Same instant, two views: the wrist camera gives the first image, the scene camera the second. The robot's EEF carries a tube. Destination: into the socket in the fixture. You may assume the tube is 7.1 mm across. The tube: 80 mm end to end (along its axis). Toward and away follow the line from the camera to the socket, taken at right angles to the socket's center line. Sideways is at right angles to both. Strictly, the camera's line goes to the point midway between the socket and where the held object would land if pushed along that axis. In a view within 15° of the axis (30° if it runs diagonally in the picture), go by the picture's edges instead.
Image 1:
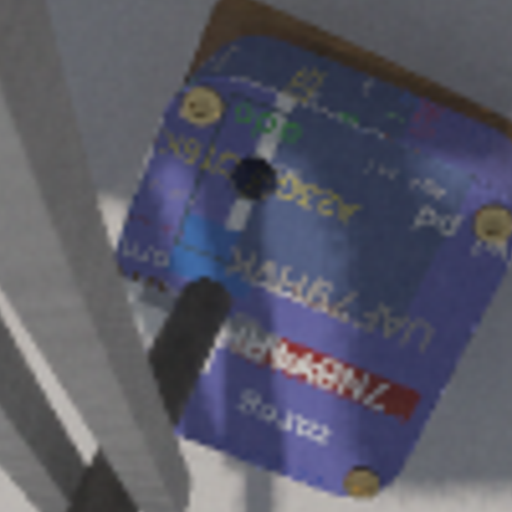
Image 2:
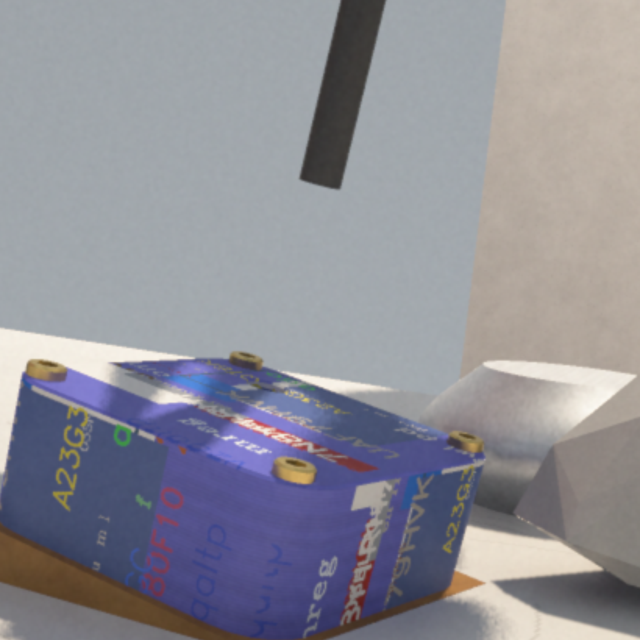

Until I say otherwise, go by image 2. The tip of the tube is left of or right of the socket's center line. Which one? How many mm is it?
1.1 mm right

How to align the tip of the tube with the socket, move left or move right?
left

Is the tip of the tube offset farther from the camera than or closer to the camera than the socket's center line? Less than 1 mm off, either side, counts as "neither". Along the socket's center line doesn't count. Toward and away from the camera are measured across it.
closer

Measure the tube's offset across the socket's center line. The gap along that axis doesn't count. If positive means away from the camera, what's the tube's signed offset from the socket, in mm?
-3.1 mm

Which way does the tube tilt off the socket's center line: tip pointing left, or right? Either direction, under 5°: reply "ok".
ok
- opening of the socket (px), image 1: (253, 180)
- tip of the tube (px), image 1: (205, 301)
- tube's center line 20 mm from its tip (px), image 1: (166, 378)
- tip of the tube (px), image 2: (319, 184)
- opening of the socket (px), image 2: (267, 385)
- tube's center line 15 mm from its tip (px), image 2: (341, 93)
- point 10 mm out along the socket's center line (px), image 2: (279, 330)
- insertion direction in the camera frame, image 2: [-0.24, 0.93, 0.28]
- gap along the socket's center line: 36.0 mm
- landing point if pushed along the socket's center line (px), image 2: (272, 390)
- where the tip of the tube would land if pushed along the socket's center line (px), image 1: (264, 197)

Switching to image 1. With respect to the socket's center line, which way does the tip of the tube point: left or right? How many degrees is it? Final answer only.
1° left

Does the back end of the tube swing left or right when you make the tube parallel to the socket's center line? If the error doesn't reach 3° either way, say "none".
none
